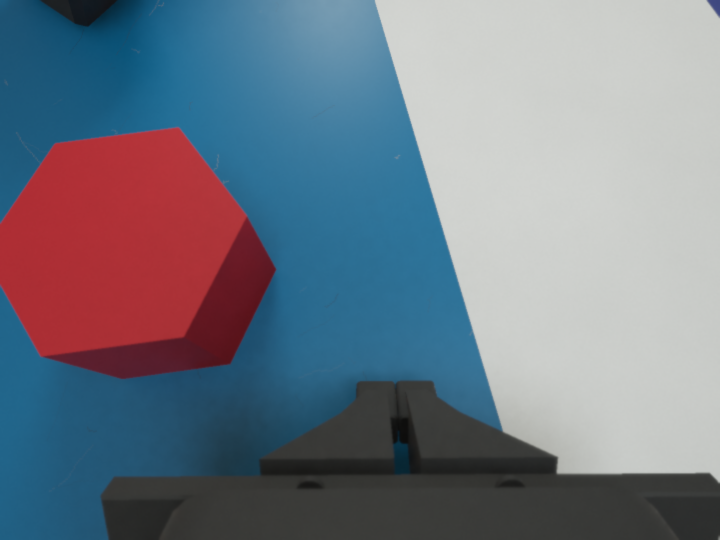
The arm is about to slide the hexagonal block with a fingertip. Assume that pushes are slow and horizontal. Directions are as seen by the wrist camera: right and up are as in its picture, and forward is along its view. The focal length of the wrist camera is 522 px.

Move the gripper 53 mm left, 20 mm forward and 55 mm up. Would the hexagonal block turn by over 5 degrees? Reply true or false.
true
